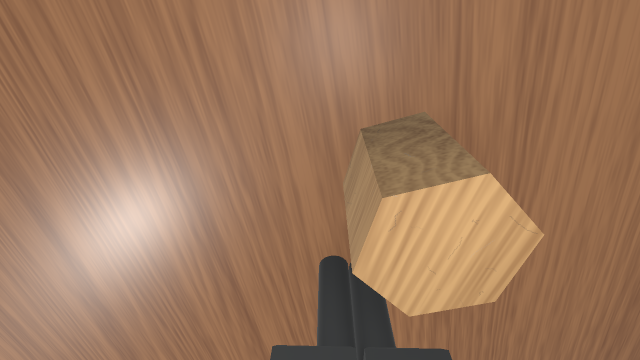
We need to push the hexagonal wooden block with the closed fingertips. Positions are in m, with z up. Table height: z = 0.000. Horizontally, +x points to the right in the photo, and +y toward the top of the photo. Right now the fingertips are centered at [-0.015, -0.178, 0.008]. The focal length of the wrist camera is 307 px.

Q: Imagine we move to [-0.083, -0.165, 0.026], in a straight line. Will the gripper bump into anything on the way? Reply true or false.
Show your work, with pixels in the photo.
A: Path of the gripper's tip: [348, 275] to [132, 285]
Height above the table: 0.008 m to 0.026 m
Nothing is in the way.
Answer: false

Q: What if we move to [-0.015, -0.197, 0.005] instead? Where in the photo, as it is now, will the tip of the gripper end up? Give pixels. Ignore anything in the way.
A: [345, 303]

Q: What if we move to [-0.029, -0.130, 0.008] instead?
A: [311, 155]
